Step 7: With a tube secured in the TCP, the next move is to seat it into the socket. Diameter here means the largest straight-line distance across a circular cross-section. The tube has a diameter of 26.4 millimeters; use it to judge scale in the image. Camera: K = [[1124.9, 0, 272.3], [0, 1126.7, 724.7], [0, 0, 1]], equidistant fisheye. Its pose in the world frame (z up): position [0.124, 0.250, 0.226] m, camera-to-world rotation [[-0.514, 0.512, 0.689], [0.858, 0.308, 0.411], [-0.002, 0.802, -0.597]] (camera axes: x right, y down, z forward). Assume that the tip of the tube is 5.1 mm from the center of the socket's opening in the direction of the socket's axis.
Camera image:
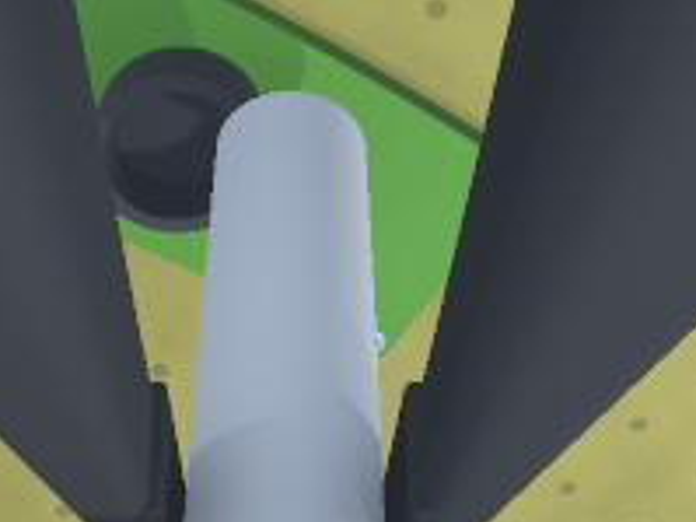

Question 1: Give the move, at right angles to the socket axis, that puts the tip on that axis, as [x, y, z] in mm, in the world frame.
[13.7, -16.5, 0.0]
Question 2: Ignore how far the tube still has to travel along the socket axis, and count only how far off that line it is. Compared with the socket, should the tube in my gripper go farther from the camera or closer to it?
It should go farther from the camera.
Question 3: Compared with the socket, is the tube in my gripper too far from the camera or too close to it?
It's too close to the camera.
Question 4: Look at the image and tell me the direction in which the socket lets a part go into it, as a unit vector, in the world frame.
[0.00, 0.00, -1.00]
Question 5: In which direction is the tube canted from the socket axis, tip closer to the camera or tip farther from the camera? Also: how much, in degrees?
Closer, 11°
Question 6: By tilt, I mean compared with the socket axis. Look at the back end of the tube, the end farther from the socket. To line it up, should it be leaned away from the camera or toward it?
Toward it
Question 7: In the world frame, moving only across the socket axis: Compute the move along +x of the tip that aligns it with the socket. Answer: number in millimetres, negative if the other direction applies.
13.7
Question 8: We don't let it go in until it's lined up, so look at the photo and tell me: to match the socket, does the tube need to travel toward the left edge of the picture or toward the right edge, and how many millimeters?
Toward the left edge, 20.8 mm
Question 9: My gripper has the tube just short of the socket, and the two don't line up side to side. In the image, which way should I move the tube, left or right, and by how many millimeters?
Left, 20.8 mm
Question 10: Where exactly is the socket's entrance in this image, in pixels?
[174, 157]
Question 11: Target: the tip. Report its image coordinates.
[291, 151]
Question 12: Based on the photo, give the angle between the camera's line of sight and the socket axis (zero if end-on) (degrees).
25°
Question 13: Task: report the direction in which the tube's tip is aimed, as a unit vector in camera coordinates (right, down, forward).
[0.02, -0.90, 0.43]
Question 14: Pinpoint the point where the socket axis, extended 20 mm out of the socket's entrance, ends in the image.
[166, 205]
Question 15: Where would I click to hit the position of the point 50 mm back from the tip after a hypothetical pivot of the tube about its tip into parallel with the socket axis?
[295, 292]
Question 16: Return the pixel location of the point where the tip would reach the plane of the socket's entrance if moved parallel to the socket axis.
[290, 140]
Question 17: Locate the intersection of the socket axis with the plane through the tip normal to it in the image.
[172, 168]
